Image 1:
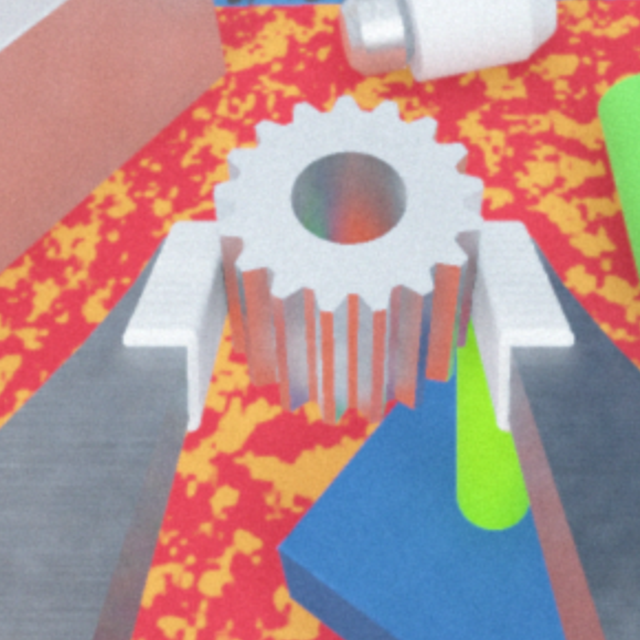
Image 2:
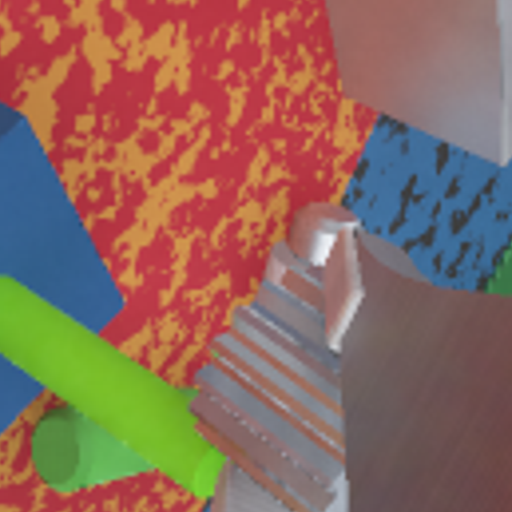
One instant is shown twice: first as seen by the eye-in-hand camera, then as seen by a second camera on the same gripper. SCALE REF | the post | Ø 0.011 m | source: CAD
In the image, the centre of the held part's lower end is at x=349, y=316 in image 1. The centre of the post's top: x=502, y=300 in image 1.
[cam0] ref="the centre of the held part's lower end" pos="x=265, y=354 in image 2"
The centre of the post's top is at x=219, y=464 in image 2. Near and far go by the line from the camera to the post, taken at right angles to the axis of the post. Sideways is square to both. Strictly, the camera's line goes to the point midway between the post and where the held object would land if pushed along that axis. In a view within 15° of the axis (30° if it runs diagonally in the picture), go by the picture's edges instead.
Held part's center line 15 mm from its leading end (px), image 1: x=349, y=243
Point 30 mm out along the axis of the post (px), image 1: x=510, y=134
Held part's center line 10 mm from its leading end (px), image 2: x=319, y=393
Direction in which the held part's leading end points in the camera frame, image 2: [-0.73, -0.47, 0.49]
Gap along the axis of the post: 1.1 mm
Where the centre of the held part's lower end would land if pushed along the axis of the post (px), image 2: x=259, y=350
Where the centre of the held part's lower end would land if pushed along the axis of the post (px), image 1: x=349, y=321
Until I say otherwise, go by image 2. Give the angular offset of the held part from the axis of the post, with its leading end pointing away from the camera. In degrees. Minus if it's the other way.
0
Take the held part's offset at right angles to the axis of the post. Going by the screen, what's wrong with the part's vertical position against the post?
It's high
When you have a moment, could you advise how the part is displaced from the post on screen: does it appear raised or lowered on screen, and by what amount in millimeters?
Raised, 16.4 mm
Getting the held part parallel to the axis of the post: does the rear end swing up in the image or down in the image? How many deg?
4° up
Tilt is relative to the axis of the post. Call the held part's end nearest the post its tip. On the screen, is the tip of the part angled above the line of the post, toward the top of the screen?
Yes
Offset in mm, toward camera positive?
9.0 mm
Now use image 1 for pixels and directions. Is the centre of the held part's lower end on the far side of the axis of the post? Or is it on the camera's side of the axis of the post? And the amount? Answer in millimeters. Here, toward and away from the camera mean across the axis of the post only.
2.5 mm to the camera's side
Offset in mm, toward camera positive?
2.5 mm
